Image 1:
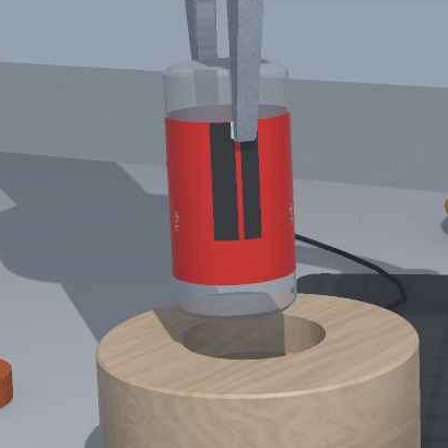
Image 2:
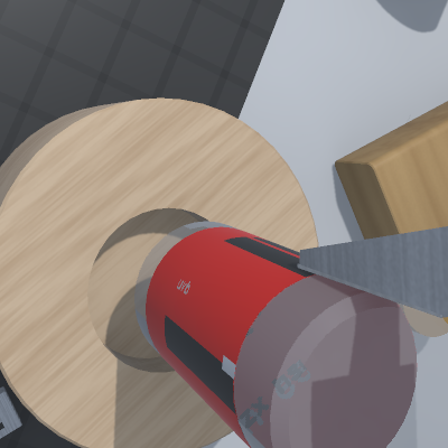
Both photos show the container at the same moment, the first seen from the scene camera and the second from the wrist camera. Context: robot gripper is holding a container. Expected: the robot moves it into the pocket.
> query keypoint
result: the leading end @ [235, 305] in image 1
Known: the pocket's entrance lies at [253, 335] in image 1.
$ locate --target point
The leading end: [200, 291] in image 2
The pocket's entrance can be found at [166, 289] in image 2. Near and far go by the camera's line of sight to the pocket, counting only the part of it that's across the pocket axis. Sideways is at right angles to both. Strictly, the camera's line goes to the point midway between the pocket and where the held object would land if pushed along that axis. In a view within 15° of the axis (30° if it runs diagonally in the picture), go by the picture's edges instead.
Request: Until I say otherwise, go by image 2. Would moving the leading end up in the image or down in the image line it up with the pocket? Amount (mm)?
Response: down, 4.0 mm
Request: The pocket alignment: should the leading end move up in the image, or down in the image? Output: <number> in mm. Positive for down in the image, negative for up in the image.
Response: 4.0
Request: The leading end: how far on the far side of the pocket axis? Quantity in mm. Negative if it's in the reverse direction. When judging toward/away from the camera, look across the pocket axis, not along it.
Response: 3.8
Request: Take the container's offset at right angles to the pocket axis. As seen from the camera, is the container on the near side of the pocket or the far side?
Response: far
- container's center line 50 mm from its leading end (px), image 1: [228, 139]
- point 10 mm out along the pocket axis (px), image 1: [252, 303]
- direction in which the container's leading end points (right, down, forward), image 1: [0.03, 0.99, 0.15]
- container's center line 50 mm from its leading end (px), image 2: [304, 360]
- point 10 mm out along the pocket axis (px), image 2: [180, 298]
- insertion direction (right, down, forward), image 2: [-0.29, 0.03, 0.96]
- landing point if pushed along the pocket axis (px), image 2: [185, 283]
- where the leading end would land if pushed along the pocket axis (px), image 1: [237, 339]
